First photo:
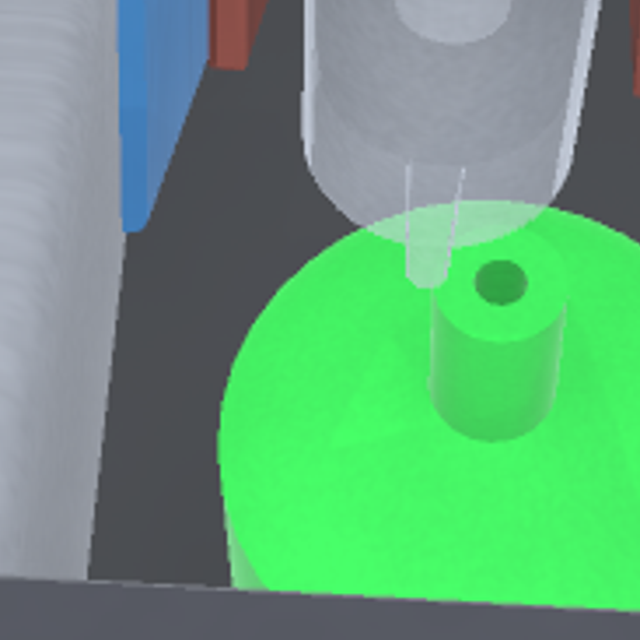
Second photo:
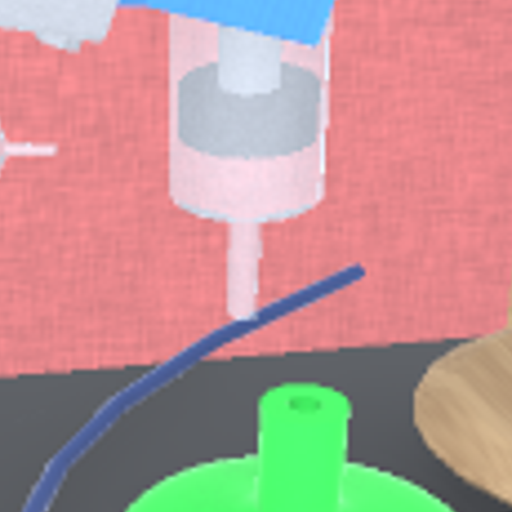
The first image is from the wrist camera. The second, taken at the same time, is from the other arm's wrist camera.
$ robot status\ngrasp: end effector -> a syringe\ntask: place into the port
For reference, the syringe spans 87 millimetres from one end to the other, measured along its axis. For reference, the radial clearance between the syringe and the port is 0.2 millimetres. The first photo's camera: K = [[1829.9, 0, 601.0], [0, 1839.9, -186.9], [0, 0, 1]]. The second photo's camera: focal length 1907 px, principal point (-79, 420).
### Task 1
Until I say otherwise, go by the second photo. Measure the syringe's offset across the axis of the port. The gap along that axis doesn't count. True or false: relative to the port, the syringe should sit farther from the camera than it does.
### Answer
False
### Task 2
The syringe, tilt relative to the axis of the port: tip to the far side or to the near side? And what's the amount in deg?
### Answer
3 degrees to the far side
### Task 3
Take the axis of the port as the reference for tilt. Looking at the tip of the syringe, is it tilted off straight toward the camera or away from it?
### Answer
Away
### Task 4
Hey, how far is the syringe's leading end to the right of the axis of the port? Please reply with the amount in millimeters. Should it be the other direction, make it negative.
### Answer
-8.2
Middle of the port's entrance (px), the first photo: (500, 282)
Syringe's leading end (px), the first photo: (426, 270)
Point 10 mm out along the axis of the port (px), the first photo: (507, 205)
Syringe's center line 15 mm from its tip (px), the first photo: (438, 146)
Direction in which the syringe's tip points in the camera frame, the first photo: [-0.12, 0.72, 0.68]
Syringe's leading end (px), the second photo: (243, 315)
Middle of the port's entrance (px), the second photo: (305, 404)
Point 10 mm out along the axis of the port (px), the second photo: (309, 331)
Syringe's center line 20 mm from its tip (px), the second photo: (246, 165)
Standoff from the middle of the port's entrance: 10.6 mm
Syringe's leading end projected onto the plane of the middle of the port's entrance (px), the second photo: (239, 391)
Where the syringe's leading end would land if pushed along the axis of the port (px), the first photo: (423, 351)
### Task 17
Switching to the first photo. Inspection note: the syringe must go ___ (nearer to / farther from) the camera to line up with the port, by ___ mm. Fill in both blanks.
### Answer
Farther from, 6.4 mm
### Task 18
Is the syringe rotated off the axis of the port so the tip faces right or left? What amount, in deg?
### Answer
2 degrees left
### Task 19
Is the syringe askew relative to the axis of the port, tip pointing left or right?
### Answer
Left
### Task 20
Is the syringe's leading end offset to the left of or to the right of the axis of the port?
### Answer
Left
